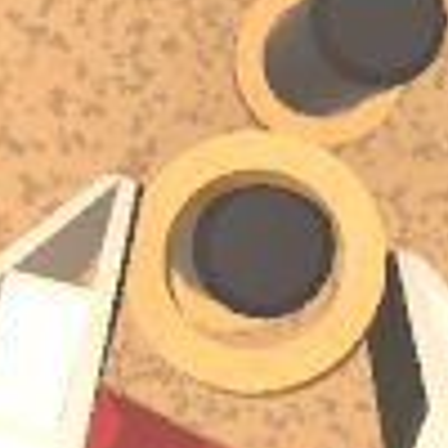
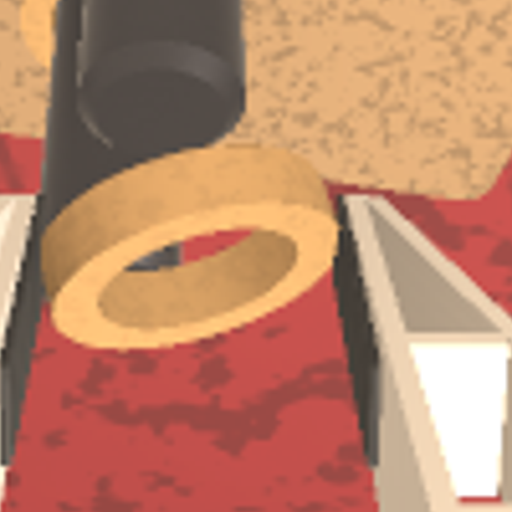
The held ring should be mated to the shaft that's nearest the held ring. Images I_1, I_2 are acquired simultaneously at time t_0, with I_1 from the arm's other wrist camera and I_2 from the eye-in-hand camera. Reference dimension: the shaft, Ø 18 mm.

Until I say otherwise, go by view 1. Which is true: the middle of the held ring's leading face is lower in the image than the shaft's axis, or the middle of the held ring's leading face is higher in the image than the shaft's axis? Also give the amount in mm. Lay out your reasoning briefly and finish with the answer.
Leading end at [259, 269], shaft at [266, 246]
Gap along the axis ≈ 16.2 mm
Pushed straight on, it lands at [242, 263]
Its miss has a component of 17.4 px down in the image
Scale that way ≈ 8.22 px/mm
Offset = 17.4 / 8.22 = 2.1 mm
Final answer: 2.1 mm lower

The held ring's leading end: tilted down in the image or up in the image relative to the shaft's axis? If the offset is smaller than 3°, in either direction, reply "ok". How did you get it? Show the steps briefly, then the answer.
Leading end at [259, 269]
10 mm back along its center line: [250, 248]
If it were straight, that would be at [271, 273]
The difference has a component of 24.3 px up in the image
At about 9.79 px/mm, that's 24.3 / 9.79 = 2.5 mm
Its back end leans asin(2.5 / 10) = 14° that way, so its leading end points down in the image
Final answer: down

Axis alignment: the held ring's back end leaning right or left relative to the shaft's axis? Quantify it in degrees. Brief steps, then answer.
Leading end at [259, 269]
10 mm back along its center line: [250, 248]
If it were straight, that would be at [271, 273]
The difference has a component of 20.4 px left
At about 9.62 px/mm, that's 20.4 / 9.62 = 2.1 mm
Its back end leans asin(2.1 / 10) = 12° that way, so its leading end points right
Final answer: 12° left
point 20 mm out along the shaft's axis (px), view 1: [290, 250]
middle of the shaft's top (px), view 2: [161, 115]
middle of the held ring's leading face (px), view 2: [181, 222]
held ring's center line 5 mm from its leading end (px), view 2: [195, 268]
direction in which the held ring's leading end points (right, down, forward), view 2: [-0.26, -0.80, 0.54]
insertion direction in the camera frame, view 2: [0.00, -0.71, 0.71]
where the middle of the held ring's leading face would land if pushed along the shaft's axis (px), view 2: [182, 97]
